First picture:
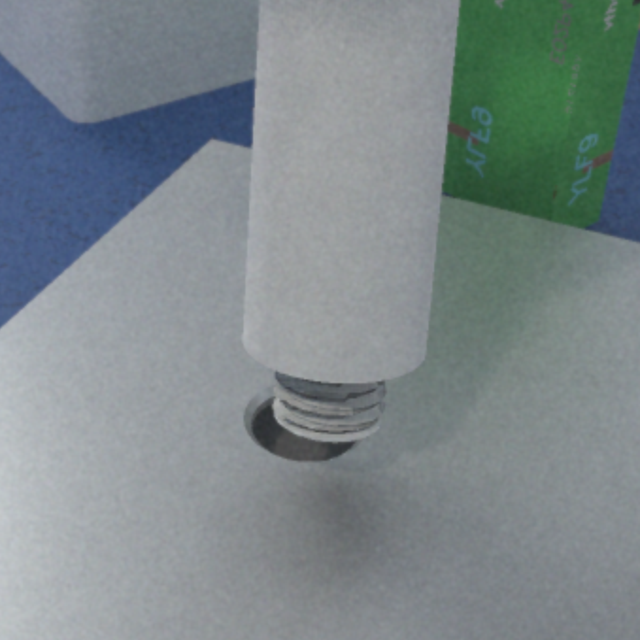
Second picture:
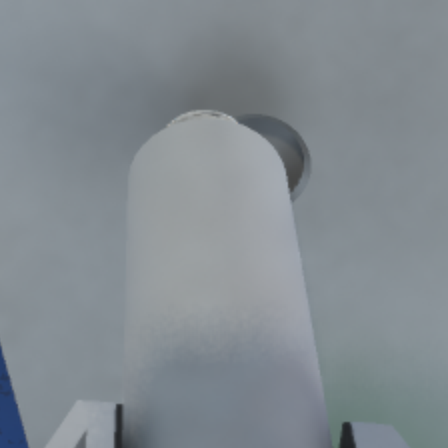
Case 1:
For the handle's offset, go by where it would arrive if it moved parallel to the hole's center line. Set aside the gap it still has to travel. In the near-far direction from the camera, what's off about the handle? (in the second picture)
It's too near the camera.
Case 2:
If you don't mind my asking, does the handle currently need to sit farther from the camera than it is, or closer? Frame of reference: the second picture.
farther
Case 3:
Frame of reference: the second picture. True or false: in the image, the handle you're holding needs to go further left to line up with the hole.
False
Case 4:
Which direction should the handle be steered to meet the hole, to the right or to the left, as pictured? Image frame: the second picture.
It should be steered to the right.
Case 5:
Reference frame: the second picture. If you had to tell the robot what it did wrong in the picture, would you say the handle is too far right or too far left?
I'd say it's too far left.
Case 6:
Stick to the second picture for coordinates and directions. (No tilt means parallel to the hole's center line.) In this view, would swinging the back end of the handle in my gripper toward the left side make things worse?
No
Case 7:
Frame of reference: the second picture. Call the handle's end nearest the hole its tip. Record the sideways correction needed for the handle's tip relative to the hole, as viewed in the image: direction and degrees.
Right, 9°
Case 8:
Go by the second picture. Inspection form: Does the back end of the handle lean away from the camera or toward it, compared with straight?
The back end leans 10° away from the camera.
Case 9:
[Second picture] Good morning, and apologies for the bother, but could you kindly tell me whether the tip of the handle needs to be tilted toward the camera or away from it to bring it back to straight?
Away
